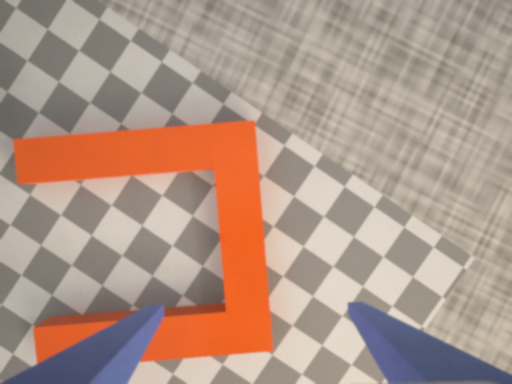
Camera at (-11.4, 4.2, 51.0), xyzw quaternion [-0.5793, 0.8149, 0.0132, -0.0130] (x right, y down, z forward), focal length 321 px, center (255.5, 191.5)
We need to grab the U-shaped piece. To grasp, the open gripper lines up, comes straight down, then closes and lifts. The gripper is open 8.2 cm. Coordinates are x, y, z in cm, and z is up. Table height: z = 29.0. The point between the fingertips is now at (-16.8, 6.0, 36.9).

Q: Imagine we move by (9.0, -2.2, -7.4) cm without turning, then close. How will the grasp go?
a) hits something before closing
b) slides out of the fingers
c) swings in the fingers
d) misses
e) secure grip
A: a
